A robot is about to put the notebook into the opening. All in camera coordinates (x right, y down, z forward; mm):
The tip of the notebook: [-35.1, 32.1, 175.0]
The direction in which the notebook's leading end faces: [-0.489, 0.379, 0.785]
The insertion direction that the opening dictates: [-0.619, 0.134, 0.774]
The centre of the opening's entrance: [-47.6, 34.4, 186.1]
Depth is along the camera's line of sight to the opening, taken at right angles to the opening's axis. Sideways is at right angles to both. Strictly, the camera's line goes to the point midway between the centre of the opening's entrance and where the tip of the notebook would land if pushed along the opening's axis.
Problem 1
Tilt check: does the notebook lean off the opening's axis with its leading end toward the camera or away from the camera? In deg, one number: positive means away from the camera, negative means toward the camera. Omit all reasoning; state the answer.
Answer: 8
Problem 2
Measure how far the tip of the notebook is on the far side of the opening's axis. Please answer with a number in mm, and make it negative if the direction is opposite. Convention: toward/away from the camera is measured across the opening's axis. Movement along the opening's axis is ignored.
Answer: 2.7
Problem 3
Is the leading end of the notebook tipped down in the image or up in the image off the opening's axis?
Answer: down
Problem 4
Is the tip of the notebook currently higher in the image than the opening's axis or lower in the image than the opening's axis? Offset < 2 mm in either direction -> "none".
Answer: none
